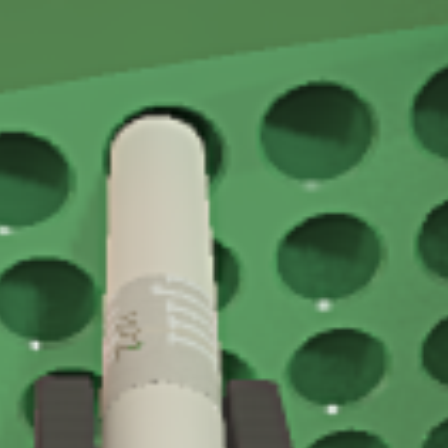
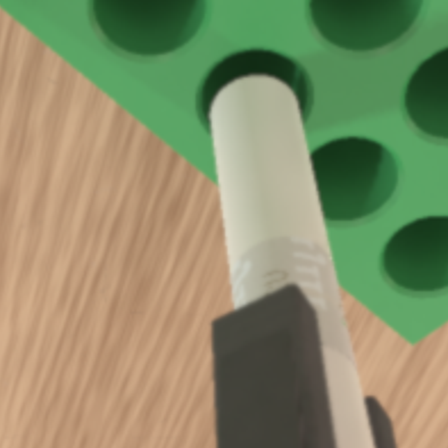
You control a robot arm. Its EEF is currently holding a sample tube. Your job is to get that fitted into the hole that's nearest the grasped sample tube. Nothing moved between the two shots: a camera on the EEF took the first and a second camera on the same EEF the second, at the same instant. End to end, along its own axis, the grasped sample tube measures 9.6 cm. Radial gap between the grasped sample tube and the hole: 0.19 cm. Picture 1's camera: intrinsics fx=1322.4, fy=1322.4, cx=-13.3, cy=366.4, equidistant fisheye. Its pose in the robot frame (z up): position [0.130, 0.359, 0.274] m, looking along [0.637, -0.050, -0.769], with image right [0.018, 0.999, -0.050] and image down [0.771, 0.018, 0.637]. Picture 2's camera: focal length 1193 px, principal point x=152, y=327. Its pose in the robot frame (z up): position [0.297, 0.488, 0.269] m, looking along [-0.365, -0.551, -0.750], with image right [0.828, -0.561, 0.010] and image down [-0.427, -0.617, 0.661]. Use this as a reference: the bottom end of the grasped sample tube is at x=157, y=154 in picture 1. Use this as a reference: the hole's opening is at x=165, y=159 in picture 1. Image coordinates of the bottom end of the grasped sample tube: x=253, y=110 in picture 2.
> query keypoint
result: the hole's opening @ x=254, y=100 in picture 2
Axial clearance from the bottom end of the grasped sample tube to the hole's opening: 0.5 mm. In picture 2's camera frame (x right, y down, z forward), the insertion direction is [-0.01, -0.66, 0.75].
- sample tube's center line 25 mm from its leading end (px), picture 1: x=159, y=233
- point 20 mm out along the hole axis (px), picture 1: x=173, y=221
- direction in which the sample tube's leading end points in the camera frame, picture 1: [0.09, -0.64, 0.77]
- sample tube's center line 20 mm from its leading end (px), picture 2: x=264, y=173
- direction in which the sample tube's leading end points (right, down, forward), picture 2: [-0.04, -0.69, 0.73]
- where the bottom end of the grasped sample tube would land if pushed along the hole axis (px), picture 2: x=253, y=109
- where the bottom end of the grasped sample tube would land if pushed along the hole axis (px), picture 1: x=157, y=153
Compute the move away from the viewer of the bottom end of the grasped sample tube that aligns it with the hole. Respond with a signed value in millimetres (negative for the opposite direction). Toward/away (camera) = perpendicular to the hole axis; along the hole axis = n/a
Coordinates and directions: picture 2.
-2
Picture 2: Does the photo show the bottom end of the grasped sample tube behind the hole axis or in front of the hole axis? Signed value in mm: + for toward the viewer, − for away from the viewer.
-2
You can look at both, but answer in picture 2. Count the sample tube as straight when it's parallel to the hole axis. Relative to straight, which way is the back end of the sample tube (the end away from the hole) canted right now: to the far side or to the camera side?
Far side
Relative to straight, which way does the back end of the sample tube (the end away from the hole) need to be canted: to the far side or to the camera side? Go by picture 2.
Camera side
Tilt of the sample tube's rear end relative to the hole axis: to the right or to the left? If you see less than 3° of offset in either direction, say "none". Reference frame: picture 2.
none
